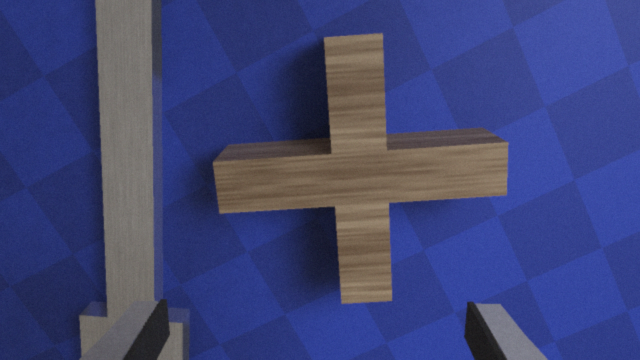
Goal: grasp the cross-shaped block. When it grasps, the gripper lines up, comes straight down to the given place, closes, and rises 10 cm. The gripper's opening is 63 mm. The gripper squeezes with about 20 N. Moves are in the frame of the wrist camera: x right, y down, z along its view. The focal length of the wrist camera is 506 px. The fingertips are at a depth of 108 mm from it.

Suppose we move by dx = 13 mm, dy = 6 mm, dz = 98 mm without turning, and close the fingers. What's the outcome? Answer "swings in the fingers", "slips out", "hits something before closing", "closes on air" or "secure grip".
secure grip

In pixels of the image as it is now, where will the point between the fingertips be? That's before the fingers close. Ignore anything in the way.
[351, 267]

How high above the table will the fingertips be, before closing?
11 mm

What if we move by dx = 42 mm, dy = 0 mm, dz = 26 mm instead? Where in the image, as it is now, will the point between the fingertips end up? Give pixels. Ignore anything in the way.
[474, 290]
